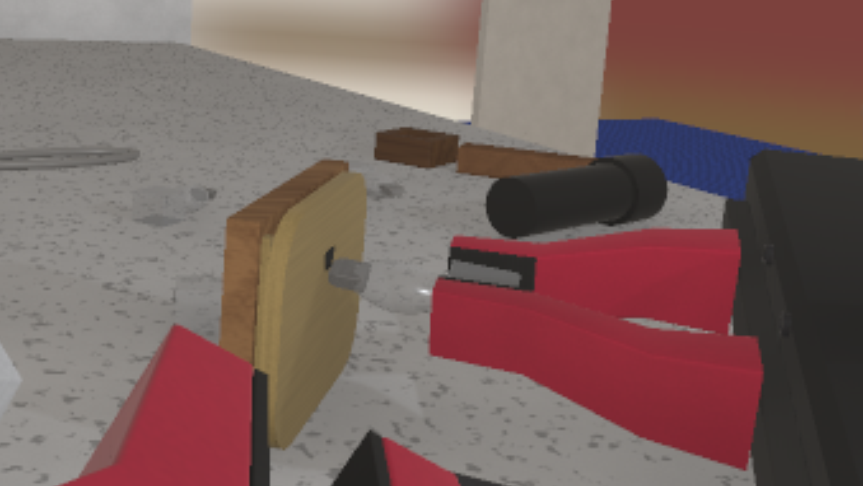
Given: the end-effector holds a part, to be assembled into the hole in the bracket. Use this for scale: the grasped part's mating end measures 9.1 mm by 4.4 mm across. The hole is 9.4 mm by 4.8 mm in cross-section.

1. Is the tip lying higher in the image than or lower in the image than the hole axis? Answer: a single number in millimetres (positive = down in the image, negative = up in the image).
3
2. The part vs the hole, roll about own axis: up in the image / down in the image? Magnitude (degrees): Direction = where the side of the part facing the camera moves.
Hard to tell from this view: somewhere between 4.0° up and 28.0° down. I'd look again from closer, or from another side.
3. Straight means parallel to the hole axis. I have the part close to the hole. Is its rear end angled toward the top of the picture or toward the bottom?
Bottom
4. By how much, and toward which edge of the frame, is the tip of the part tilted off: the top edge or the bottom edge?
3.8° toward the top edge
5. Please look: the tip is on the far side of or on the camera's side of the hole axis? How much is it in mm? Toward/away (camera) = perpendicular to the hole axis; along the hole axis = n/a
Unclear from this view: probably between 4 mm to the camera's side and 8 mm to the far side. I'd look again from closer, or from another side.
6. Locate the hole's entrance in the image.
(329, 259)
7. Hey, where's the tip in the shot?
(330, 271)
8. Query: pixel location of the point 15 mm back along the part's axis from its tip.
(392, 285)
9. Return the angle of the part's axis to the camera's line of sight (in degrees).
80.8
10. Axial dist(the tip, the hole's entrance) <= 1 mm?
Yes
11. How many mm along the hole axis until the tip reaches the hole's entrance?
0 mm
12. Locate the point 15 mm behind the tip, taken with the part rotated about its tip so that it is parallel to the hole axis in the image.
(392, 280)
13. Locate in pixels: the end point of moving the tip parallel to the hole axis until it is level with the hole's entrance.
(329, 271)
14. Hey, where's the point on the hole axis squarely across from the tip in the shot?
(330, 259)
